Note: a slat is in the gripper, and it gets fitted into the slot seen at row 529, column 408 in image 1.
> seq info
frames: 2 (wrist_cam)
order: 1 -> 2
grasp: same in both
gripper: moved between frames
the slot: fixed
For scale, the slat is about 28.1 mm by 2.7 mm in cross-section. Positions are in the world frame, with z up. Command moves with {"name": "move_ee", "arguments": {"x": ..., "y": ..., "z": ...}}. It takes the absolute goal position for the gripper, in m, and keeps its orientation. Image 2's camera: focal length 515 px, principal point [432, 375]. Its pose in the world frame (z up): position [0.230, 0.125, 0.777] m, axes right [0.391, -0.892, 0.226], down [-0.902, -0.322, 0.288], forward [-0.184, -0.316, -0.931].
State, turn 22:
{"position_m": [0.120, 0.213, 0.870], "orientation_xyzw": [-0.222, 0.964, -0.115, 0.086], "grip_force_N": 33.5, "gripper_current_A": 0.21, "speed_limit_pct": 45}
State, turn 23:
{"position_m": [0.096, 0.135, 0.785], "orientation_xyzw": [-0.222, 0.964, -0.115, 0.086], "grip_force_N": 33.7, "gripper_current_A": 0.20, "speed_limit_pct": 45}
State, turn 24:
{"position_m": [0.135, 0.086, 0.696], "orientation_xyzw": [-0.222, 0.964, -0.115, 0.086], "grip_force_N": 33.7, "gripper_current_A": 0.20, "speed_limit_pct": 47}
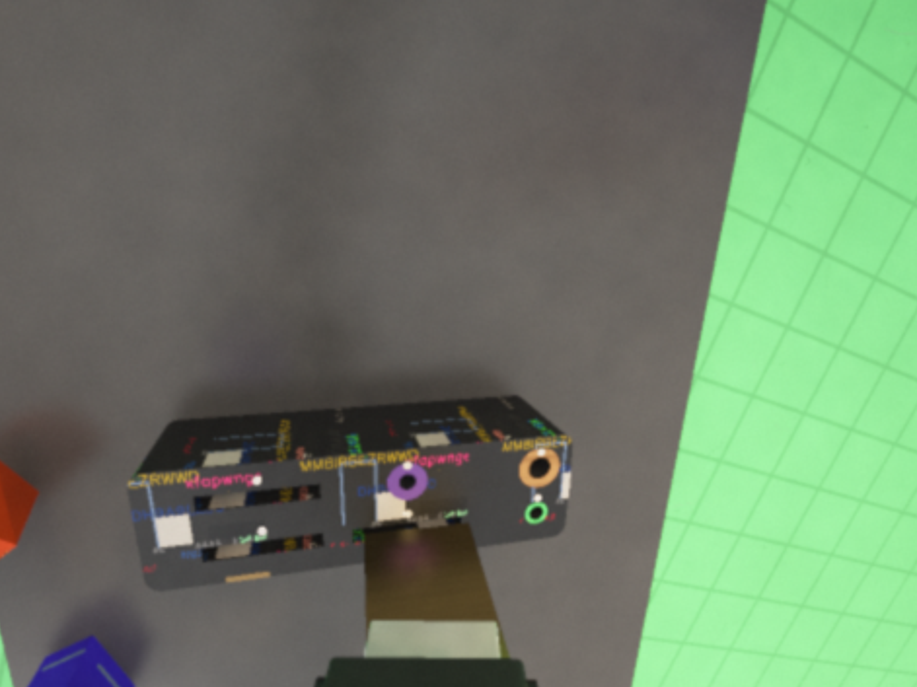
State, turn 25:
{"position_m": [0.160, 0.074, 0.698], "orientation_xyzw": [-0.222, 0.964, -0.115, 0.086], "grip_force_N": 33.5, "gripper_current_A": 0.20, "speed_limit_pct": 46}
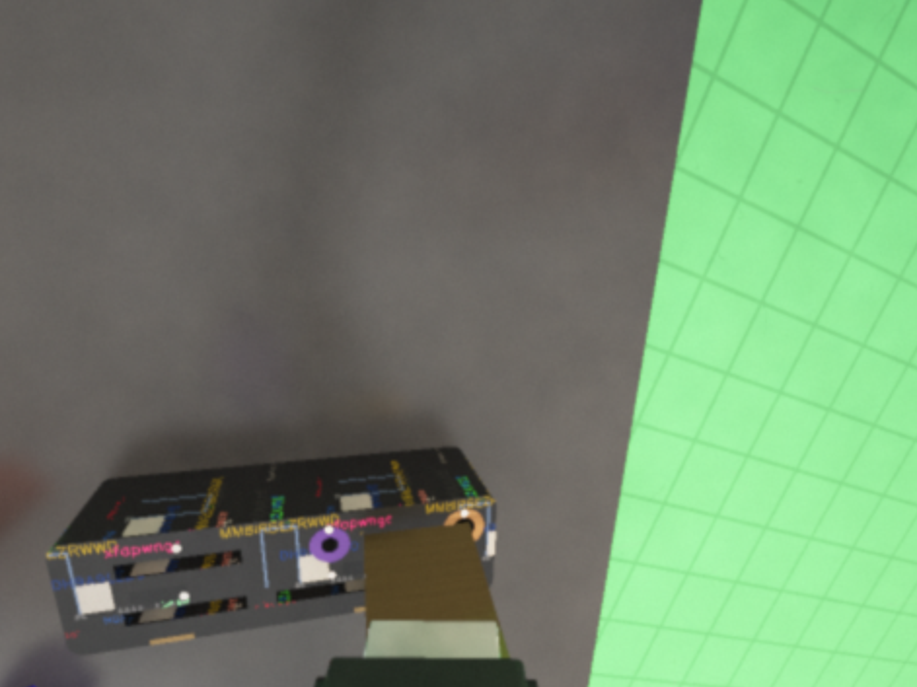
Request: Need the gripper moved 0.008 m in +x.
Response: {"name": "move_ee", "arguments": {"x": 0.168, "y": 0.074, "z": 0.698}}

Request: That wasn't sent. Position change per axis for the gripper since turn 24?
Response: [0.025, -0.012, 0.002]

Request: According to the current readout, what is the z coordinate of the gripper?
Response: 0.698

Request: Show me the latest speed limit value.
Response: 46%
